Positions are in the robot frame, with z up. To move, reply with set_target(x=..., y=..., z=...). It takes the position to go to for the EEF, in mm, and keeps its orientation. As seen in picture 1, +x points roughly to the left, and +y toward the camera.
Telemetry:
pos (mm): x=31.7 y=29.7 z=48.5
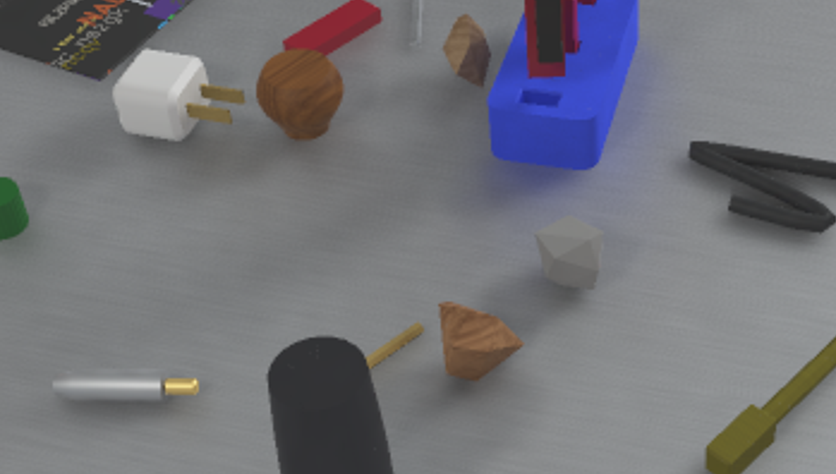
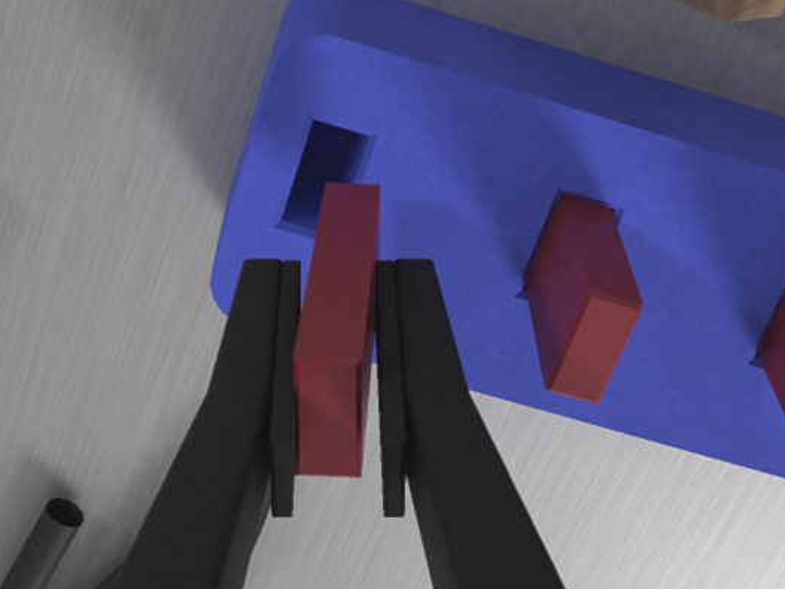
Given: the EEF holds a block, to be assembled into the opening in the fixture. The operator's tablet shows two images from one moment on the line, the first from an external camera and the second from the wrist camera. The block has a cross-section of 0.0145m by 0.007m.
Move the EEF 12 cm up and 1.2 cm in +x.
set_target(x=43.7, y=29.7, z=168.5)
